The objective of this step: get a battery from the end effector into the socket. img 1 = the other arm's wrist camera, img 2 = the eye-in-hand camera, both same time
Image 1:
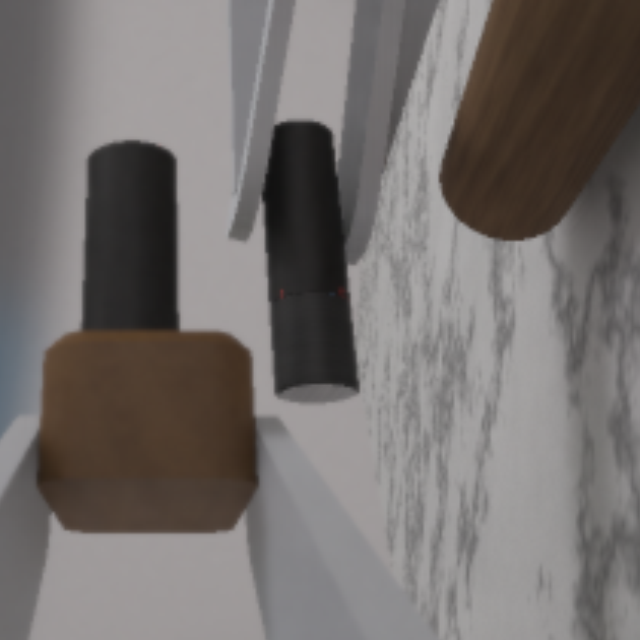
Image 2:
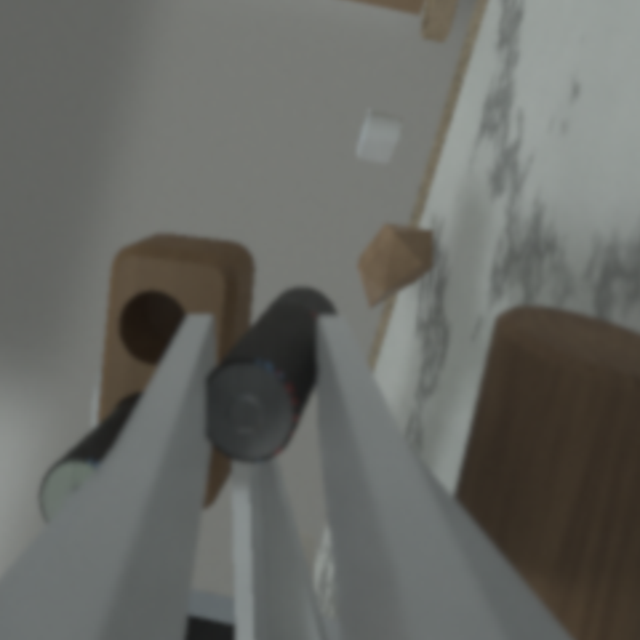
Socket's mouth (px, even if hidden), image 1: (132, 396)
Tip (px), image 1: (317, 394)
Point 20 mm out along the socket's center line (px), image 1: (133, 280)
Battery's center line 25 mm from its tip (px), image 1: (305, 256)
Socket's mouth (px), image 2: (153, 327)
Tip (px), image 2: (303, 322)
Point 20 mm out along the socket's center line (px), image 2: (116, 354)
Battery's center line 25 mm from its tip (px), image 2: (279, 359)
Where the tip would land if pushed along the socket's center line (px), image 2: (304, 320)
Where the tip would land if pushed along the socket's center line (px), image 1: (318, 404)

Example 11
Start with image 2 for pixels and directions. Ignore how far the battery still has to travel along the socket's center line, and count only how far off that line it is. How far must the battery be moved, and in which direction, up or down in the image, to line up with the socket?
3.0 mm down

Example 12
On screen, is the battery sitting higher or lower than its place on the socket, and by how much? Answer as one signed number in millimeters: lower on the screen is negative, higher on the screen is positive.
+3.0 mm

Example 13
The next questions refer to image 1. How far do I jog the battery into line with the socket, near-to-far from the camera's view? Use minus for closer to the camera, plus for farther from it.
-8.1 mm

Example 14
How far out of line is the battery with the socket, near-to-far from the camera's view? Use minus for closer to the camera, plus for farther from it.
+8.1 mm
